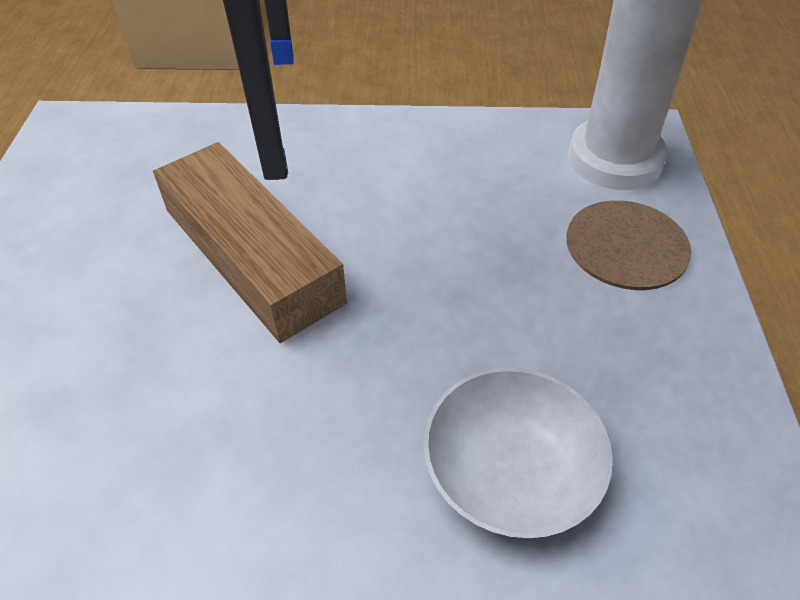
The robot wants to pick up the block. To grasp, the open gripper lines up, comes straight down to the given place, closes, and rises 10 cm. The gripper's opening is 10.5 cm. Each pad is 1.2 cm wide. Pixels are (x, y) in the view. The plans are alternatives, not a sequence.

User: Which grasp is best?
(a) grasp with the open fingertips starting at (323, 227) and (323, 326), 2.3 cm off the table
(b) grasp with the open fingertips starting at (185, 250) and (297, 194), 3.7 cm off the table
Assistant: (b)

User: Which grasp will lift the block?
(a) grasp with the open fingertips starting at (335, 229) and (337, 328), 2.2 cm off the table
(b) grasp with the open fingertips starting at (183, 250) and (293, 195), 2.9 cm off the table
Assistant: (b)

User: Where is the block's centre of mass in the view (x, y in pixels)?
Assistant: (246, 235)

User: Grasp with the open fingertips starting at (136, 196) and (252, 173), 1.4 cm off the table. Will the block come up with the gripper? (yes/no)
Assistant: no

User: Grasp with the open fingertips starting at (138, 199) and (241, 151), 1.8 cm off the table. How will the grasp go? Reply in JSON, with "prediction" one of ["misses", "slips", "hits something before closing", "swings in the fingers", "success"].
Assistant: {"prediction": "misses"}

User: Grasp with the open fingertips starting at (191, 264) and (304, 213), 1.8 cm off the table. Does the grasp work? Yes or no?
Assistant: Yes

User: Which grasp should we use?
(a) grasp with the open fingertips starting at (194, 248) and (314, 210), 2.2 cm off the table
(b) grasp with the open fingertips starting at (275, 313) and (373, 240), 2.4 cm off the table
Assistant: (a)

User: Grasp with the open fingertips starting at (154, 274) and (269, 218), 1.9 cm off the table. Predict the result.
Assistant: A finger hits the block on the way in.

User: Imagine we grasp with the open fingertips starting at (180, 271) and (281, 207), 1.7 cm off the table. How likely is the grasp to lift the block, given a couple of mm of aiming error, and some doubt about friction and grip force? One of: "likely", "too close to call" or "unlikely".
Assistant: likely
